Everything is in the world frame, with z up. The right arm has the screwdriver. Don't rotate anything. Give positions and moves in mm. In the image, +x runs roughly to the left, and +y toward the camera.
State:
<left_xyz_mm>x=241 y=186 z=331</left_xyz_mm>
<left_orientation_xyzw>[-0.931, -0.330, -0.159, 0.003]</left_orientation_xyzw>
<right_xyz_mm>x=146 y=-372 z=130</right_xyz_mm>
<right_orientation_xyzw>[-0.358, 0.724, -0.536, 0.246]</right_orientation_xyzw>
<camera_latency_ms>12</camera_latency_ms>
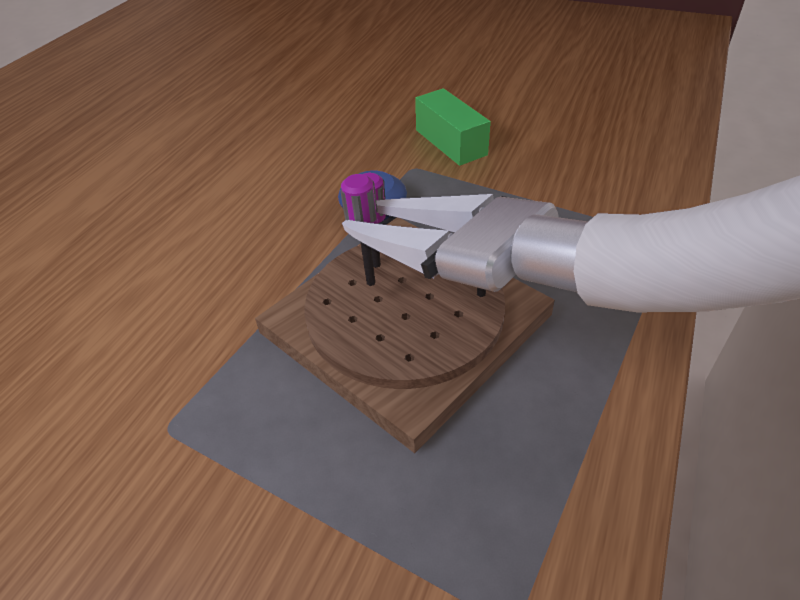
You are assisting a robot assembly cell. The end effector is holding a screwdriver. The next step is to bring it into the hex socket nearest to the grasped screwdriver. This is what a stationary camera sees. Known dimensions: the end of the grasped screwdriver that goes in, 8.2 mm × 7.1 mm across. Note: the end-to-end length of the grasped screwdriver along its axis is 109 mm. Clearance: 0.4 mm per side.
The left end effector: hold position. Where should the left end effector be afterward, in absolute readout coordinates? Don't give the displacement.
x=241 y=186 z=331
